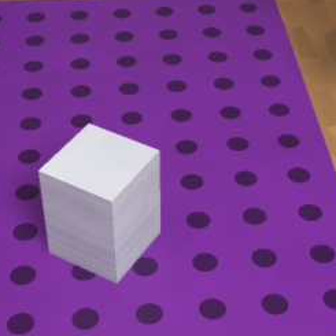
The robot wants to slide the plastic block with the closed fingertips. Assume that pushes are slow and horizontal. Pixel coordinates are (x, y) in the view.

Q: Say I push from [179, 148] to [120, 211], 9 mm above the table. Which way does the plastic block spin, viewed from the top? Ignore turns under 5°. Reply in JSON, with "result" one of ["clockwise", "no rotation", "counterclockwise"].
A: {"result": "no rotation"}
